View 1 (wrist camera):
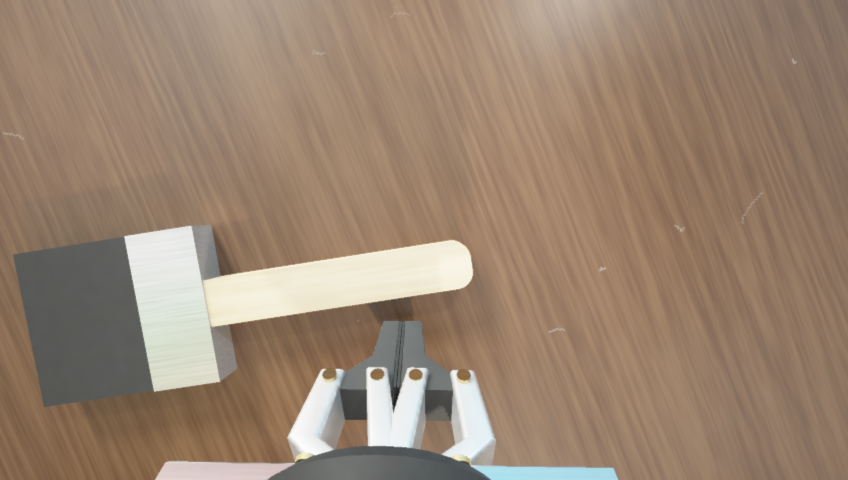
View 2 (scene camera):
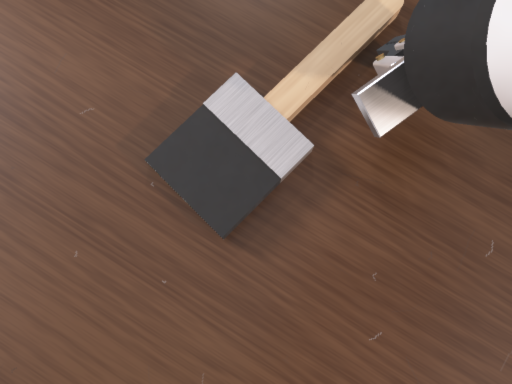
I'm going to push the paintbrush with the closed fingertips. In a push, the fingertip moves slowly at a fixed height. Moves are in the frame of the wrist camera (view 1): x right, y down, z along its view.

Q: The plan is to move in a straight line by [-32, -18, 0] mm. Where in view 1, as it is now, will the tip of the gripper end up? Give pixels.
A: [321, 289]

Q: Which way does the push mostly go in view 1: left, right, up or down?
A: left

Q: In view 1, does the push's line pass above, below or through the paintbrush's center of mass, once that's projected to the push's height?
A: Above it

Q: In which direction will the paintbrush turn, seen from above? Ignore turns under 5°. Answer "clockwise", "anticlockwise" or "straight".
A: anticlockwise

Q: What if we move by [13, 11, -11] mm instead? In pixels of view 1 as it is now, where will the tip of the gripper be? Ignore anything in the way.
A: [436, 372]
